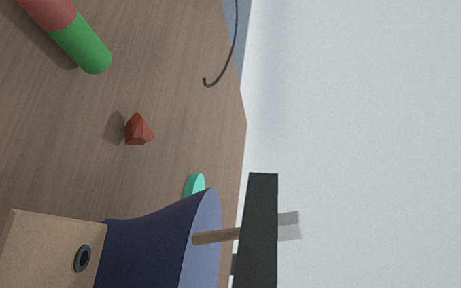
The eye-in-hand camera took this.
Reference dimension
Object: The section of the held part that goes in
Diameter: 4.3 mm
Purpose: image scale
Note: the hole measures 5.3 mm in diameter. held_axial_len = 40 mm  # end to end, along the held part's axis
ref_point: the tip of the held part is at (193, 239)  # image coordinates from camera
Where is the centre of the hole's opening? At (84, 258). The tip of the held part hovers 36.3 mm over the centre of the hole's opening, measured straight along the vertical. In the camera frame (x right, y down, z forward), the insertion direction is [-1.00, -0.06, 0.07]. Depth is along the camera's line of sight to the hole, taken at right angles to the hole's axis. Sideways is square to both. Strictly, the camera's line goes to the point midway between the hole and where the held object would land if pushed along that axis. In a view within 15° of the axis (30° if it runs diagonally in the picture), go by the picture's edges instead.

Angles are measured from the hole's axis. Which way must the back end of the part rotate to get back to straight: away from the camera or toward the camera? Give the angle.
Away from the camera, 11.7°

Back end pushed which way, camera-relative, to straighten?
Away from the camera.

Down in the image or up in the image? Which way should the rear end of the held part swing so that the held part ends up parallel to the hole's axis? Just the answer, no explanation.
Down

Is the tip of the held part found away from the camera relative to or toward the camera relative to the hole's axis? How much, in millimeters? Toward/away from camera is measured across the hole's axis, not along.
Away, 3.4 mm

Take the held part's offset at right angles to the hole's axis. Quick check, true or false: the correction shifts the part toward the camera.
True

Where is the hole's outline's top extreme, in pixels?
(86, 250)

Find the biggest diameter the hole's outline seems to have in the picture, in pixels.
17 px

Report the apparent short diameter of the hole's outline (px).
7 px

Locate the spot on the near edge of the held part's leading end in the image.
(191, 239)

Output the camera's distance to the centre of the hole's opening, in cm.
15.1 cm

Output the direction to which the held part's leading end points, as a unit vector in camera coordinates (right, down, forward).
[-0.97, 0.20, 0.17]

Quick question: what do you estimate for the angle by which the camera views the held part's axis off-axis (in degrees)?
65.9 degrees

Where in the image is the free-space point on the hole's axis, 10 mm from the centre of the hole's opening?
(112, 260)

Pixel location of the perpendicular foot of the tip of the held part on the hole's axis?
(186, 267)

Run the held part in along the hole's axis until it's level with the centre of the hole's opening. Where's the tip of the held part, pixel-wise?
(96, 231)
